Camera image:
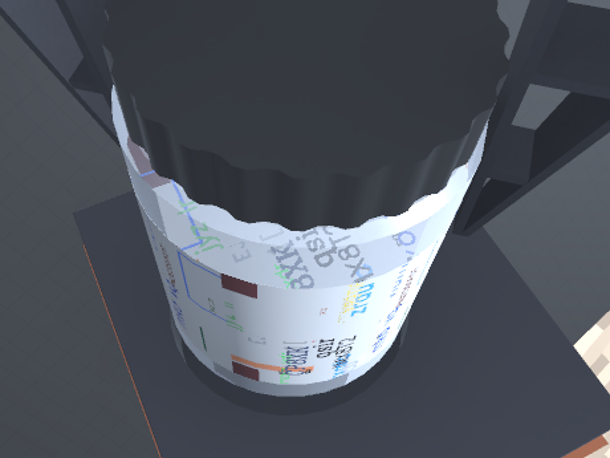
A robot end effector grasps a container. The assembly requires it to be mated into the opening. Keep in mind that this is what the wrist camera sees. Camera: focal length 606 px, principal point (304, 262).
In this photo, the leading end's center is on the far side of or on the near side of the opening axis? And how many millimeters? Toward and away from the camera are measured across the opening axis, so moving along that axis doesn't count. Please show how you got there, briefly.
Leading end at (289, 284), opening at (289, 296)
Gap along the axis ≈ 7.3 mm
Pushed straight in, it lands at (289, 296)
Its miss has a component of 0.2 px to the far side
Scale that way ≈ 3.19 px/mm
Offset = 0.2 / 3.19 = 0.1 mm
So: 0.1 mm to the far side
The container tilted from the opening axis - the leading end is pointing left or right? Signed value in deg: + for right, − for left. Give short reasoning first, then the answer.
Leading end at (289, 284)
50 mm back along its center line: (298, 167)
If it were straight, that would be at (282, 168)
The difference has a component of 15.3 px right
At about 5.01 px/mm, that's 15.3 / 5.01 = 3.1 mm
Its back end leans asin(3.1 / 50) = 4° that way, so its leading end points left
So: -4
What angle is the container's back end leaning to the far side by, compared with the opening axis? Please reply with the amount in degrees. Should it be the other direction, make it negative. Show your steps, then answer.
If it were straight, the container would be seen about 28° from end-on
It's seen about 28° from end-on
Its back end leans 28 - 28 = 0°
So: 0
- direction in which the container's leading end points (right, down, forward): [-0.06, 0.50, 0.87]
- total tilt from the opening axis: 4°
